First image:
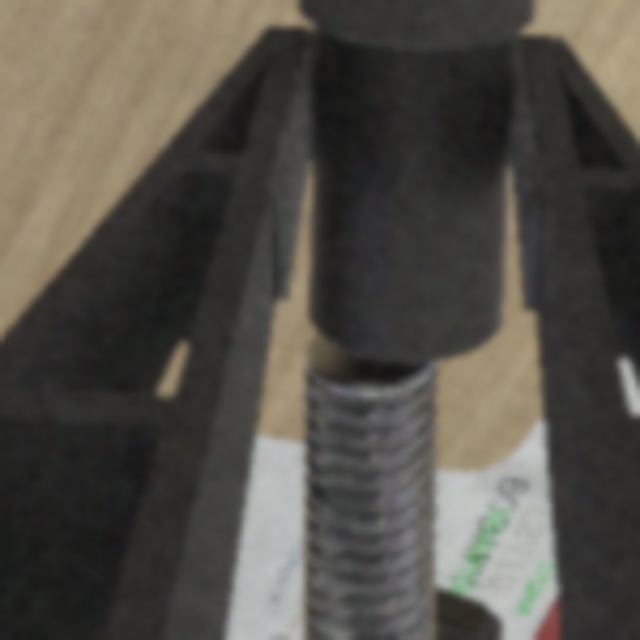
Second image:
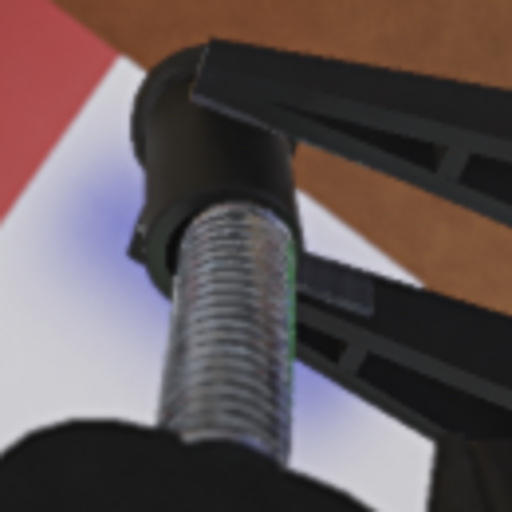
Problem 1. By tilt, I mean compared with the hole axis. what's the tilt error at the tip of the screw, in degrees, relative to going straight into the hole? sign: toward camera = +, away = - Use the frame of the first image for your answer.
+5°
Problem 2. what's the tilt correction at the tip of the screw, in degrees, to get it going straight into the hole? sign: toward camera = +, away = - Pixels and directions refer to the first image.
-5°
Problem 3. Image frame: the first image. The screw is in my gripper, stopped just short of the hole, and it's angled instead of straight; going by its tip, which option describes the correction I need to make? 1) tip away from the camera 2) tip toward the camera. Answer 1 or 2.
1
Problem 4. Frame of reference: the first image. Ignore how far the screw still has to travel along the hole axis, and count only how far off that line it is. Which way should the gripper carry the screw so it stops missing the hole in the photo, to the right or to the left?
It should carry it to the right.
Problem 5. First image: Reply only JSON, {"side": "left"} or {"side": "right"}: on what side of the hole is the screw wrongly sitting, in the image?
{"side": "left"}
